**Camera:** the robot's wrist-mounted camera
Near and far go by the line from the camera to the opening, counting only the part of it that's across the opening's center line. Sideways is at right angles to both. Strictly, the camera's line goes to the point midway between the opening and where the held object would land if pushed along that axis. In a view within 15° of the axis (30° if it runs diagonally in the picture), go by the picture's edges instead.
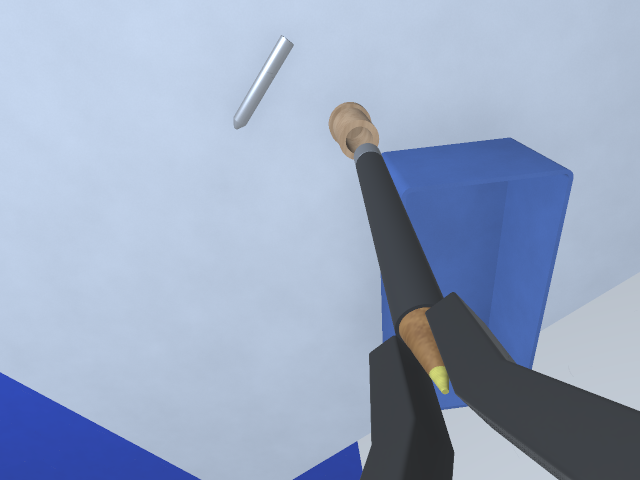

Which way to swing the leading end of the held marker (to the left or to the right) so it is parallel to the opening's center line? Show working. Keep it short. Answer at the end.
Leading end at (367, 155)
50 mm back along its center line: (380, 195)
If it were straight, that would be at (389, 194)
The difference has a component of 8.6 px to the left
At about 2.65 px/mm, that's 8.6 / 2.65 = 3.2 mm
Its tail end leans asin(3.2 / 50) = 4° that way, so its leading end points to the right
Answer: left

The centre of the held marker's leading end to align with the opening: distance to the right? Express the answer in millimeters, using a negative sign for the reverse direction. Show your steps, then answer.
Leading end at (367, 155), opening at (359, 140)
Gap along the axis ≈ 24.0 mm
Pushed straight in, it lands at (359, 142)
Its miss has a component of 1.1 px to the left
Scale that way ≈ 1.91 px/mm
Offset = 1.1 / 1.91 = 0.6 mm
Answer: +0.6
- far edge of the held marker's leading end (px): (372, 165)
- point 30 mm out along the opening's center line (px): (369, 157)
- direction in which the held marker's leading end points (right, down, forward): [-0.01, -0.50, 0.86]
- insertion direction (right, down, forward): [-0.08, -0.49, 0.87]
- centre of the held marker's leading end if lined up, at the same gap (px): (367, 153)
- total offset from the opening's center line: 1.1 mm
